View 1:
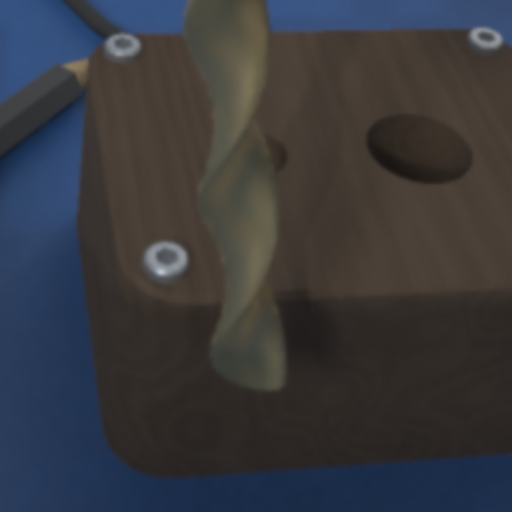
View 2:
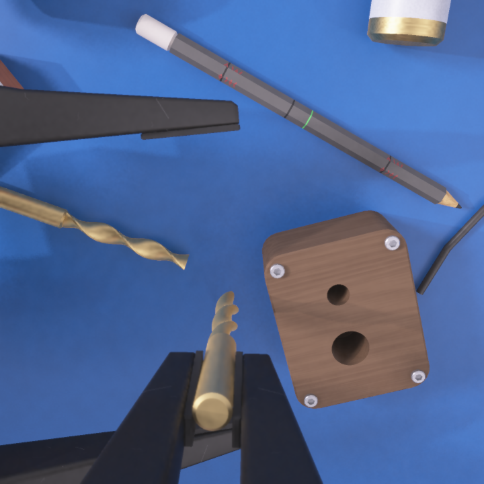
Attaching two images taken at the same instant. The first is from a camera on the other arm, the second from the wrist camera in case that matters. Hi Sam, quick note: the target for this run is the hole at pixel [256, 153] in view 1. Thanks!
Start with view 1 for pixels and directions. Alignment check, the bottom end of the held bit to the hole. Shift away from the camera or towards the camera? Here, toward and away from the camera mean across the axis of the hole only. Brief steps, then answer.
View 1: leading end at (248, 373), hole at (256, 153)
View 2: leading end at (228, 301), hole at (338, 295)
Let g be the gap along the axis, d the offset away from view 1's camera, and s the offset to the right in view 1
s ≈ 3.0 mm
In view 1 it looks -22.9 mm out along the axis: 0.78 g + 0.63 d - 0.01 s = -22.9
In view 2 it looks -38.7 mm across the axis (right is positive): 0.89 d - 0.45 s = -38.7
Solving: g = 4.6 mm, d = -42.0 mm
So: Away
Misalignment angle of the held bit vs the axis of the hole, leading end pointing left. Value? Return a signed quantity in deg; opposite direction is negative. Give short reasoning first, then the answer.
Leading end at (248, 373)
30 mm back along its center line: (234, 151)
If it were straight, that would be at (282, 153)
The difference has a component of 47.7 px left
At about 10.21 px/mm, that's 47.7 / 10.21 = 4.7 mm
Its rear end leans asin(4.7 / 30) = 9° that way, so its leading end points right
So: -9
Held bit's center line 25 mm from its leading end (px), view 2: (225, 318)
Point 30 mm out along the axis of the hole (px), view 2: (352, 329)
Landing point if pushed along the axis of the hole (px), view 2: (228, 296)
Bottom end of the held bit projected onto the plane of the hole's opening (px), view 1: (244, 402)
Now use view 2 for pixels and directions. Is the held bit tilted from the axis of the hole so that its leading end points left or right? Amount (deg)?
1° left
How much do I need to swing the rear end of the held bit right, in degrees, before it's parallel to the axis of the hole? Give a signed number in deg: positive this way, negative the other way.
-1
